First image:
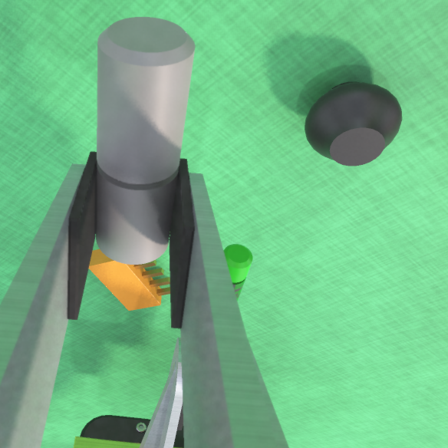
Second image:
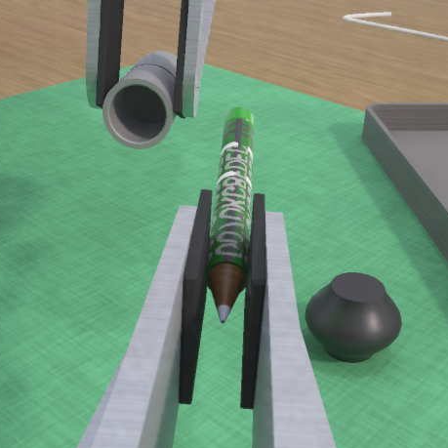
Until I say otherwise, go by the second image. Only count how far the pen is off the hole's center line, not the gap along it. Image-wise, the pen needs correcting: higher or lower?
Higher

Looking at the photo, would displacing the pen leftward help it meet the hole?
Yes

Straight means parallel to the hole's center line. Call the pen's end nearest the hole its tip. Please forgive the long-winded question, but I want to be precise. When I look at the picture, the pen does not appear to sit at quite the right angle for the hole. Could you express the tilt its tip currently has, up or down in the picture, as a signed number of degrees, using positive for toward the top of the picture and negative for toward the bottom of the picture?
+9.0°
